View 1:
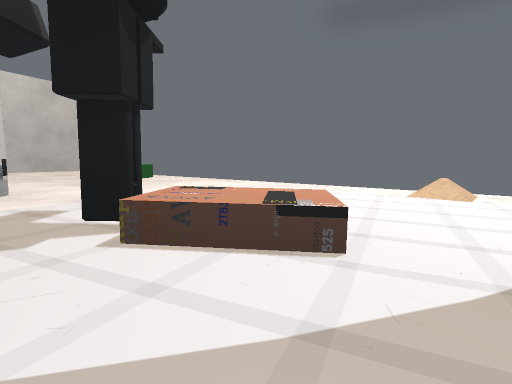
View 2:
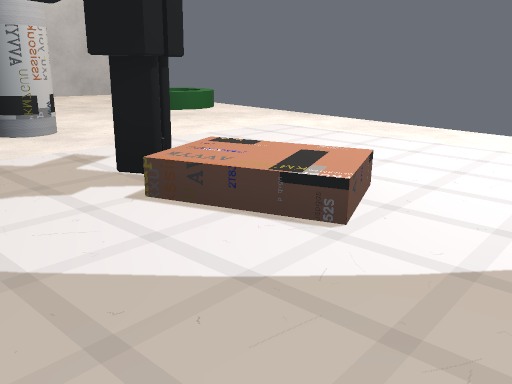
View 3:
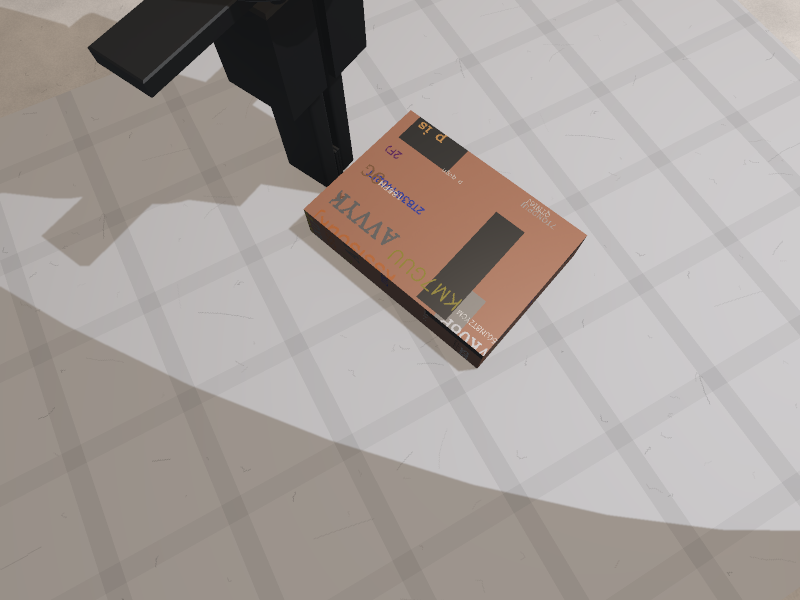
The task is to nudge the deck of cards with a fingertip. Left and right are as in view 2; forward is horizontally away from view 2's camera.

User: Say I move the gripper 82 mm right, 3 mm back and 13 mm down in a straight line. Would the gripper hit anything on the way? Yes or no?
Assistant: Yes
